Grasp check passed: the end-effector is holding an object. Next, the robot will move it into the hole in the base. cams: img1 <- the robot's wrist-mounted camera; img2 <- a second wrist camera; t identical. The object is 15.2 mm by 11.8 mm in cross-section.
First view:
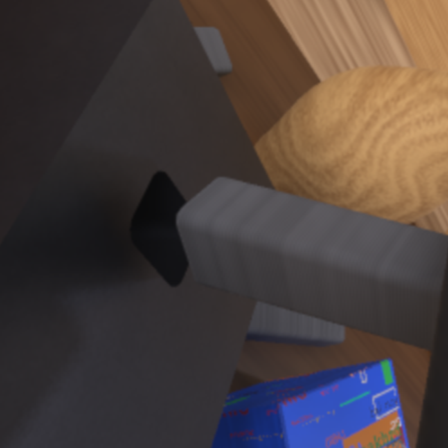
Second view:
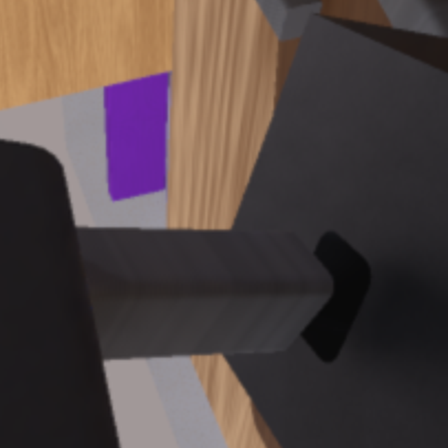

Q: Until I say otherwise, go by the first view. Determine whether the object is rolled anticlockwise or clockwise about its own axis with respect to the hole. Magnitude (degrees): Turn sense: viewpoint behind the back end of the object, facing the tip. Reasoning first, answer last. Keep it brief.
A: Across its tip, its midline runs from (184, 253) to (233, 208)
Matched to the hole, that would run from (187, 260) to (230, 201)
So it's rolled about 15° clockwise
Answer: clockwise, 15°

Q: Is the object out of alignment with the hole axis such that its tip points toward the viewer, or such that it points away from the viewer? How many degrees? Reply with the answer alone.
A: away, 8°

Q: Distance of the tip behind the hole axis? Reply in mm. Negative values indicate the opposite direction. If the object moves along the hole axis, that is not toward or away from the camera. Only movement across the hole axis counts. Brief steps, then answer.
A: The first view: tip at (209, 230), hole at (168, 230)
The second view: tip at (285, 291), hole at (328, 295)
Let g be the gap along the axis, d the offset away from the first view's camera, and s the offset downward in the first view
s ≈ -0.1 mm
In the first view it looks 5.7 mm out along the axis: 0.86 g + 0.5 d = 5.7
In the second view it looks 0.1 mm across the axis (down is positive): -0.99 d - 0.13 s = 0.1
Solving: g = 6.7 mm, d = -0.1 mm
Answer: -0.1

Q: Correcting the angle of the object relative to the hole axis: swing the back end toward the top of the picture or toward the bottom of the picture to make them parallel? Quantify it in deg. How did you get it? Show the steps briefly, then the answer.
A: Tip at (209, 230)
30 mm back along its center line: (385, 278)
If it were straight, that would be at (399, 232)
The difference has a component of 44.6 px toward the bottom of the picture
At about 6.53 px/mm, that's 44.6 / 6.53 = 6.8 mm
Its back end leans asin(6.8 / 30) = 13° that way, so its tip points toward the top of the picture
Answer: up, 13°
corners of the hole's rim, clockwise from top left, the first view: (159, 162), (204, 227), (177, 294), (124, 233)
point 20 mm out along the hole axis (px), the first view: (294, 231)
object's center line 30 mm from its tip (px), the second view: (109, 293)
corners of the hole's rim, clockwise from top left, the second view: (325, 222), (377, 269), (330, 372), (286, 318)
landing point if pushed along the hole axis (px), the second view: (327, 296)
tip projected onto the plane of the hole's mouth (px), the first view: (168, 229)

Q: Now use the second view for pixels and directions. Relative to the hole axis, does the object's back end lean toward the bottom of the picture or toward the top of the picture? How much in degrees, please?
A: down, 6°

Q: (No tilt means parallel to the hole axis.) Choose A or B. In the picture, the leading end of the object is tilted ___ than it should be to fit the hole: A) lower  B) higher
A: B
